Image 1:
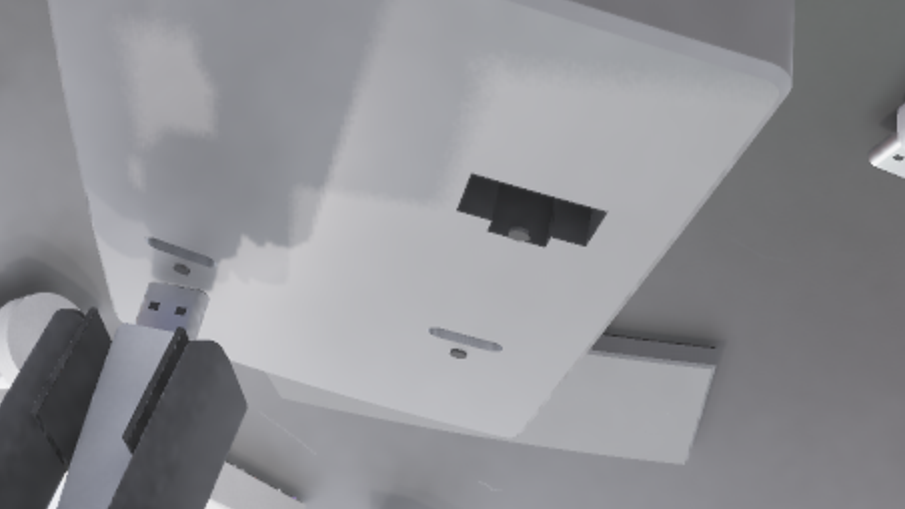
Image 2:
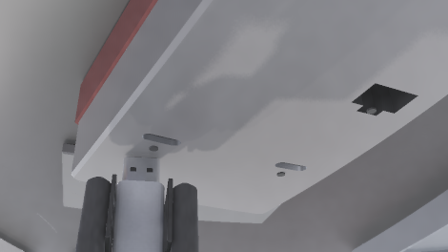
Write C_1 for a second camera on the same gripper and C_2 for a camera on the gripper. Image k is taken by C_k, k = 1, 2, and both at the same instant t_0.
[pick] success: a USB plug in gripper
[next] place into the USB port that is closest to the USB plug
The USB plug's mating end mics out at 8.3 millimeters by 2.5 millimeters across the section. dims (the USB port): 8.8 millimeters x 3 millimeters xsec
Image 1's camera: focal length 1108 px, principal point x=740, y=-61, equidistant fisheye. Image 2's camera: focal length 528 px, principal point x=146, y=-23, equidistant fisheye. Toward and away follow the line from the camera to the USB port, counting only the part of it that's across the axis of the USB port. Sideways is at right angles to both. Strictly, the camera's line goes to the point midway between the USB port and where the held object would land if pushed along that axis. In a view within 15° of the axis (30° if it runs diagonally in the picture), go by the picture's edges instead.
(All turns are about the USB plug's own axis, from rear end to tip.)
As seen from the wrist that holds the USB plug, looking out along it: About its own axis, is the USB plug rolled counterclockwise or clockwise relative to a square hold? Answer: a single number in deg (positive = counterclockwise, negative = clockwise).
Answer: 0

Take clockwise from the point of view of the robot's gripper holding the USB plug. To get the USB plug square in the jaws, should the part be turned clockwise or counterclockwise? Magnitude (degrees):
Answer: 0°
